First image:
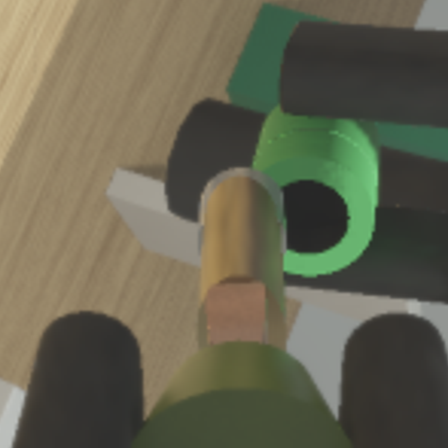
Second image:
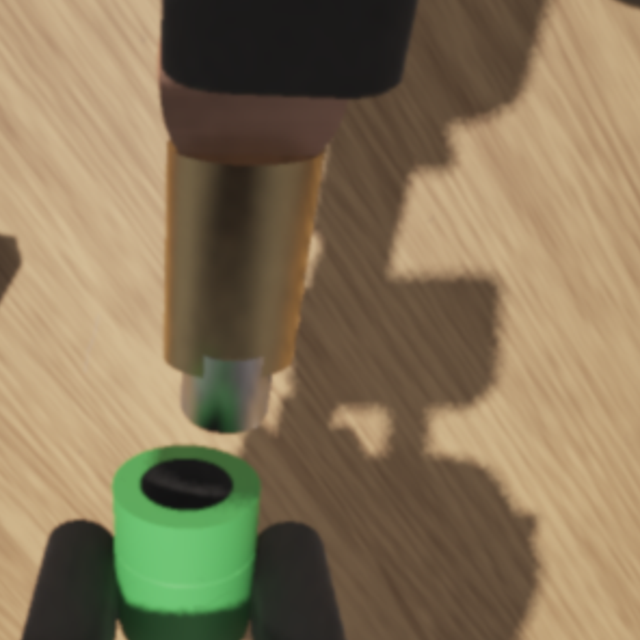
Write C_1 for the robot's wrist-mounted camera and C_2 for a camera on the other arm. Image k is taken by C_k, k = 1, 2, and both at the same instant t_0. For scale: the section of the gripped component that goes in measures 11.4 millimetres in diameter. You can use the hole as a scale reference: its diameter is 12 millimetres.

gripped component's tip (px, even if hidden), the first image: (242, 204)
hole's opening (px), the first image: (307, 218)
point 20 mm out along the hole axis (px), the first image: (294, 294)
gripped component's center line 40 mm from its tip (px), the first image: (241, 377)
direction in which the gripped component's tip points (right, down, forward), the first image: [0.00, -0.59, 0.81]
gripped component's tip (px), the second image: (224, 408)
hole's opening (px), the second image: (186, 483)
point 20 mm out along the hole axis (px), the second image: (189, 333)
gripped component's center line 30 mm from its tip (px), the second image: (244, 168)
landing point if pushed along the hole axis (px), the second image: (221, 448)
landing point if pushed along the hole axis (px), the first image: (248, 184)
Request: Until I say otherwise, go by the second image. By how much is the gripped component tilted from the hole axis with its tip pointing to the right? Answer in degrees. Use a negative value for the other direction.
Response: -1
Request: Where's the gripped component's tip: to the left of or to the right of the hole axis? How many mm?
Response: right, 4.5 mm
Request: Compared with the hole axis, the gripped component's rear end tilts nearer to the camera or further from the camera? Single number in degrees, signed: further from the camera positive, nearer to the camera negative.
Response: -7
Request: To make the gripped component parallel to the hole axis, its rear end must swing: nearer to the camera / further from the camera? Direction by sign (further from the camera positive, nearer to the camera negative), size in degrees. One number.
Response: 7
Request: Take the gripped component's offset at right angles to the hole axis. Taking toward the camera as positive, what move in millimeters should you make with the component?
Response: 8.6 mm
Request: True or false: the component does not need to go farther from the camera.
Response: True
